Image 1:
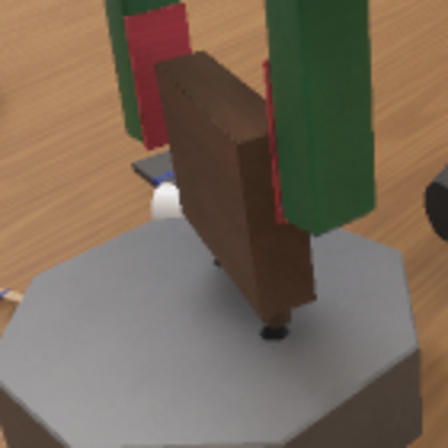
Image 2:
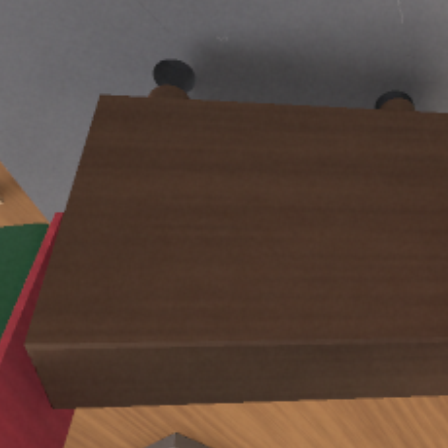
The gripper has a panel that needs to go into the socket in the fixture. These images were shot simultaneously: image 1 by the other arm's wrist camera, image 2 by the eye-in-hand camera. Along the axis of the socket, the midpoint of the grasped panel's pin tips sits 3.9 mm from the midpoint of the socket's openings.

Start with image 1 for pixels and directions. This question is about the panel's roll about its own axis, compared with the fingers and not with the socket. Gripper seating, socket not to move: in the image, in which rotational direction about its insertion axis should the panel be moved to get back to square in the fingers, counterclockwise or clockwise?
Counterclockwise
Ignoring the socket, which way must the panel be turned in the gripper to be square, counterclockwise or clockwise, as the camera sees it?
It must be turned counterclockwise in the gripper.
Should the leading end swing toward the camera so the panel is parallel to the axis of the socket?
Yes
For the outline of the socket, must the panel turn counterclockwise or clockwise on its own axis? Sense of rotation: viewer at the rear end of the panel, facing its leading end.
Clockwise
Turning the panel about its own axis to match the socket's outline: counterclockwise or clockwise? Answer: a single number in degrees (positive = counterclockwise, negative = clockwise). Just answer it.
-3
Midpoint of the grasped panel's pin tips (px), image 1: (246, 280)
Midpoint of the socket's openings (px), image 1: (248, 294)
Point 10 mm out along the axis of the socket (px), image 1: (243, 259)
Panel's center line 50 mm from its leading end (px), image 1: (218, 93)
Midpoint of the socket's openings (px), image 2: (288, 92)
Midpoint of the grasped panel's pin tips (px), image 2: (287, 105)
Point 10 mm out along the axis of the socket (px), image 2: (285, 127)
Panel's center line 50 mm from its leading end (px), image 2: (293, 368)
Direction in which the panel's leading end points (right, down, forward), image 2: [-0.12, -0.72, 0.68]
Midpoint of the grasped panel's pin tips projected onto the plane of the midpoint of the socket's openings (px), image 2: (288, 92)
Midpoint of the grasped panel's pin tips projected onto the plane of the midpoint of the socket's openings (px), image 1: (248, 293)
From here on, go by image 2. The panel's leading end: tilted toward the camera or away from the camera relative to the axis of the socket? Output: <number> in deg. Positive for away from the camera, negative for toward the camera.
-1
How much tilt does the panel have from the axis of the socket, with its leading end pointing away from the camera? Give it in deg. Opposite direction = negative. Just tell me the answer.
-1
